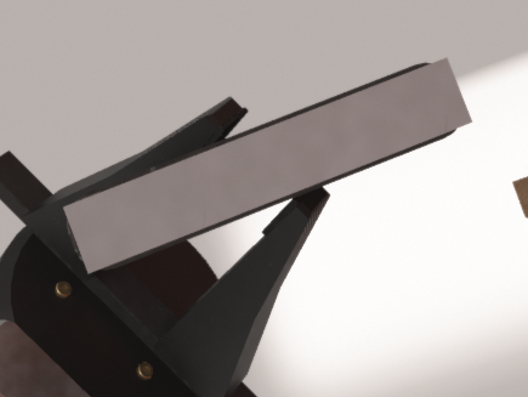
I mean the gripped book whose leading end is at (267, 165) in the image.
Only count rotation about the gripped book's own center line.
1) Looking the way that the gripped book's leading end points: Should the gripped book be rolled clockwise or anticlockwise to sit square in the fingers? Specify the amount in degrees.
clockwise, 24.2°
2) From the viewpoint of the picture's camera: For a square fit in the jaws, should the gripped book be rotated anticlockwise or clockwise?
anticlockwise
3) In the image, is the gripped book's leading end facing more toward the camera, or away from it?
toward
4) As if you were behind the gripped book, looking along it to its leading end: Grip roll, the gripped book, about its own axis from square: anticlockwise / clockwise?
anticlockwise
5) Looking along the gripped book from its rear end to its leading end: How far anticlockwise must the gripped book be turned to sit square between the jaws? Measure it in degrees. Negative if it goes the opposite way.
-24.2
